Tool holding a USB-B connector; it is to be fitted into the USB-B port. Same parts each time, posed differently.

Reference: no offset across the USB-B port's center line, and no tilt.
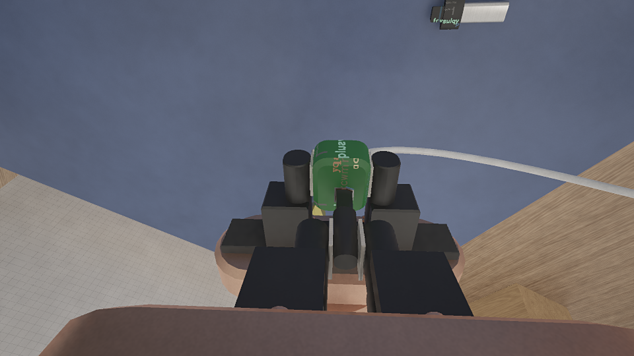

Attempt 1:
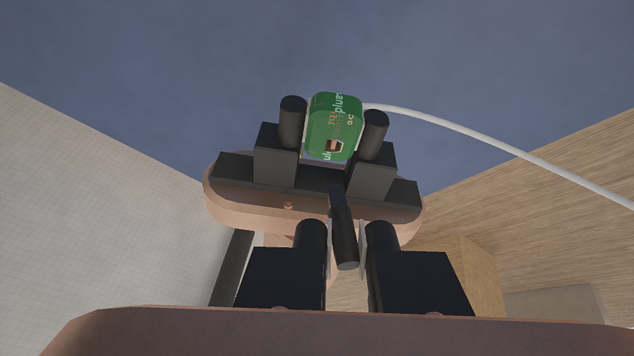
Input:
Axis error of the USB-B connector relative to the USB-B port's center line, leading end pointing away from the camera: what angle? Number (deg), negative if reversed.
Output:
-2

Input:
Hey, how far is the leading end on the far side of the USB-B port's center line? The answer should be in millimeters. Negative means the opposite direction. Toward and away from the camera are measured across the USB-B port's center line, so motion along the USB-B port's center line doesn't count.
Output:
-0.4

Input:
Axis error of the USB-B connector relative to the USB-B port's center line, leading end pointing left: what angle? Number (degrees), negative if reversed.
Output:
11

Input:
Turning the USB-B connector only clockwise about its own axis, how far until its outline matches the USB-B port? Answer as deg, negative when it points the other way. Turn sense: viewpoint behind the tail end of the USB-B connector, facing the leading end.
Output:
10

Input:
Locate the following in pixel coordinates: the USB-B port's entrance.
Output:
(333, 146)

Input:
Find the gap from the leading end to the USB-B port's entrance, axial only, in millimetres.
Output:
26.5 mm

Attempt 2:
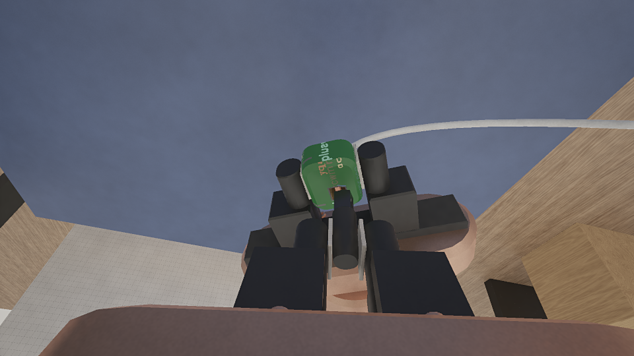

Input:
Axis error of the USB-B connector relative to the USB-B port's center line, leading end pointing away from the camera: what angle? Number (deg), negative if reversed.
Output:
4

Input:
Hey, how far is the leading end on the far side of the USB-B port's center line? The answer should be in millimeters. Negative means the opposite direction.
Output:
-4.2

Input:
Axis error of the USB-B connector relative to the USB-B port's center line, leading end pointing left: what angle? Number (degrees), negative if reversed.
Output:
-4

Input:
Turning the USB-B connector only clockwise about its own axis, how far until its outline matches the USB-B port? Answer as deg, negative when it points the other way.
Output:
6

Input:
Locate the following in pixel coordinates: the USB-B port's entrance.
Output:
(338, 192)

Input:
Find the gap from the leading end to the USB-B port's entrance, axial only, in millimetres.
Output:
5.9 mm

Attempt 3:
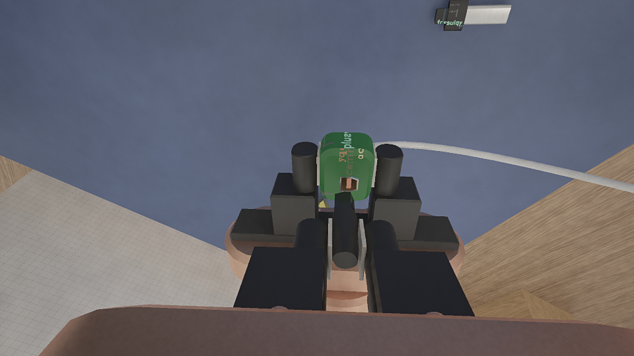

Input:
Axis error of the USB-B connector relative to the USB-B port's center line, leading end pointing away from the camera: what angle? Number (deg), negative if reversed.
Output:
3

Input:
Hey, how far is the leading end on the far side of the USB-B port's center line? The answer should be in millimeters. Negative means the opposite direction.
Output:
0.0

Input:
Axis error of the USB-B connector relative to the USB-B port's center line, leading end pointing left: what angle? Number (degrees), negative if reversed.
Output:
0

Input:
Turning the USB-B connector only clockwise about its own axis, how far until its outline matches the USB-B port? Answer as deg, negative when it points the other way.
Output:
22

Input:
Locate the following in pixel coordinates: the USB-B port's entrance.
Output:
(348, 184)

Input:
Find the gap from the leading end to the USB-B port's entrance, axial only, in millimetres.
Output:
9.3 mm
